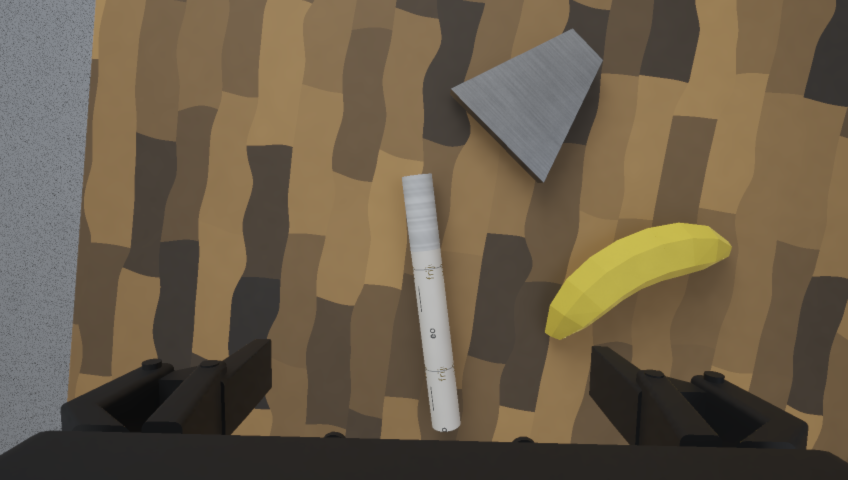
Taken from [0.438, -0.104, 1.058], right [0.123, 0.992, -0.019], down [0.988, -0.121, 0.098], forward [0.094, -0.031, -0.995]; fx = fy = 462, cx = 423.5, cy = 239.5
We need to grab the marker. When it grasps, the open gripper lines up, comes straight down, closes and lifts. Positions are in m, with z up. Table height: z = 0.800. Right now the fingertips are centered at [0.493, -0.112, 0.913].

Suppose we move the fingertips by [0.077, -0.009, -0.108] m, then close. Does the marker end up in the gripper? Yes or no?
Yes

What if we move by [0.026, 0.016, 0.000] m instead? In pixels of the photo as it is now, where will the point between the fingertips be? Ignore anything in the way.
[489, 438]

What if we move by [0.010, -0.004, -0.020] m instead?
[423, 375]

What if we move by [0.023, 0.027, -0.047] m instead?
[500, 370]

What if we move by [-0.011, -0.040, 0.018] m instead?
[285, 370]
